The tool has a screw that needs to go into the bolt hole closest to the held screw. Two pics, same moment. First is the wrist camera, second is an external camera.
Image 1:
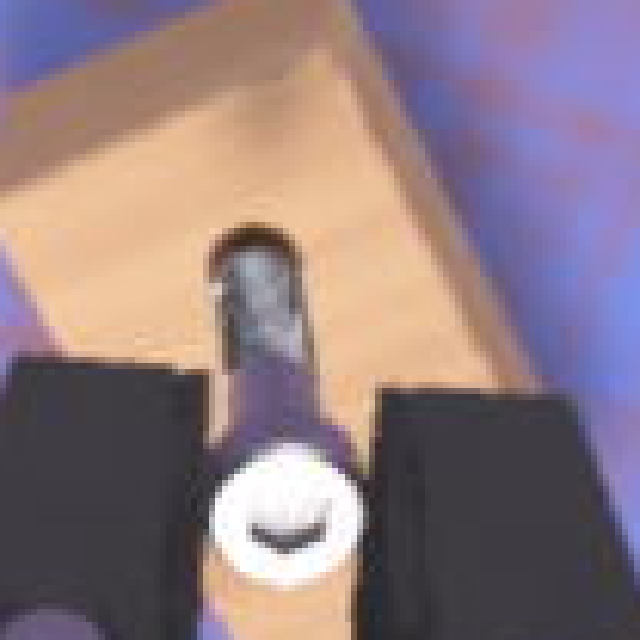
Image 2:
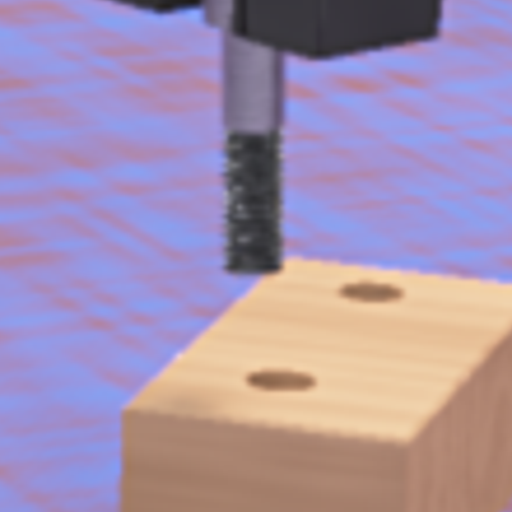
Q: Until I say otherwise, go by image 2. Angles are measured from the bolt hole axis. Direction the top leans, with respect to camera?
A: Away from the camera.

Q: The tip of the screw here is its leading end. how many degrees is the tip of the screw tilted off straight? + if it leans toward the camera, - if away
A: +3°

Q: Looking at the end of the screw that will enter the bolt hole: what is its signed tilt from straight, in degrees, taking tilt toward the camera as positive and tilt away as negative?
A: 3°

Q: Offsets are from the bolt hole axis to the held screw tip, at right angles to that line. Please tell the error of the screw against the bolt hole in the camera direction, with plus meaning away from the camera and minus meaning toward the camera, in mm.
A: -2.7 mm

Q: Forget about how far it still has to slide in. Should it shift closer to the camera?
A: No

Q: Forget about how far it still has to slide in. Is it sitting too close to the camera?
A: Yes

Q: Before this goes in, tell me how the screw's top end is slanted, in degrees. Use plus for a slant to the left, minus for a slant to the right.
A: +2°

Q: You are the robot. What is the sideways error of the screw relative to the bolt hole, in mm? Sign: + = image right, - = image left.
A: -3.0 mm
